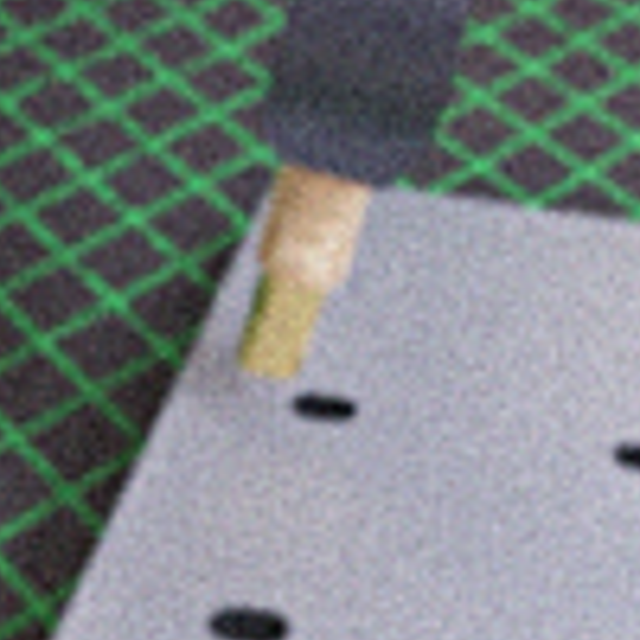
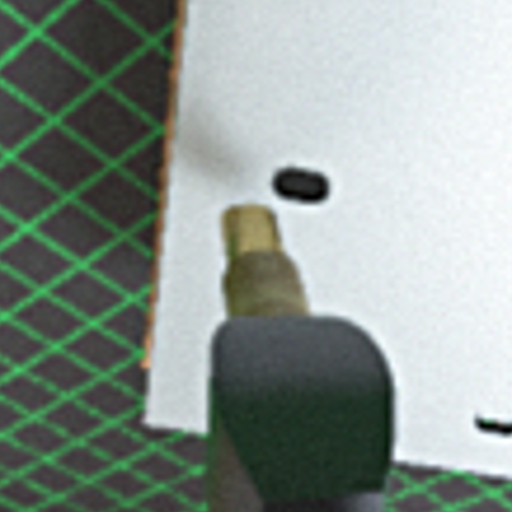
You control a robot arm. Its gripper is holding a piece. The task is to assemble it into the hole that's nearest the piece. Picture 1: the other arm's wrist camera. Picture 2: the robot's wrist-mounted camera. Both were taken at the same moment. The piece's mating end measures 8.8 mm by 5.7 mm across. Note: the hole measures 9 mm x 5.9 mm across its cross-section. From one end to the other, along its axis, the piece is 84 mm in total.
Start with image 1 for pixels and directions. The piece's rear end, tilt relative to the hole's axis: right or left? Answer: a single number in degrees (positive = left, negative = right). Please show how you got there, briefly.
Tip at [267, 363]
30 mm back along its center line: [329, 167]
If it were straight, that would be at [277, 157]
The difference has a component of 52.2 px right
At about 8.34 px/mm, that's 52.2 / 8.34 = 6.3 mm
Its rear end leans asin(6.3 / 30) = 12° that way, so its tip points left
So: -12
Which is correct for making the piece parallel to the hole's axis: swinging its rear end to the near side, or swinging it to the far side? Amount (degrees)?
1 deg to the far side
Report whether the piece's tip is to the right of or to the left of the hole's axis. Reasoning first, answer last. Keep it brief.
Tip at [267, 363], hole at [323, 407]
Gap along the axis ≈ 7.5 mm
Pushed straight in, it lands at [265, 411]
Its miss has a component of 58.3 px left
Scale that way ≈ 7.69 px/mm
Offset = 58.3 / 7.69 = 7.6 mm
So: left
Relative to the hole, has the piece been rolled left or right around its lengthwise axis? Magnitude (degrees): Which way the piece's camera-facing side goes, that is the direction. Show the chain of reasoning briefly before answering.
Across its tip, its midline runs from [236, 354] to [298, 372]
Matched to the hole, that would run from [237, 353] to [297, 374]
So it's rolled about 5° right
So: 5 deg right
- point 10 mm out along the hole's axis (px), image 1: [328, 343]
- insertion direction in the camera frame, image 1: [-0.08, 0.88, 0.46]
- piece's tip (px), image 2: [247, 219]
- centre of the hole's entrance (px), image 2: [301, 186]
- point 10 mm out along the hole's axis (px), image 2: [297, 220]
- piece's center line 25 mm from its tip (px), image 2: [270, 320]
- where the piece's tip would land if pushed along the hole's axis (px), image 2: [251, 193]
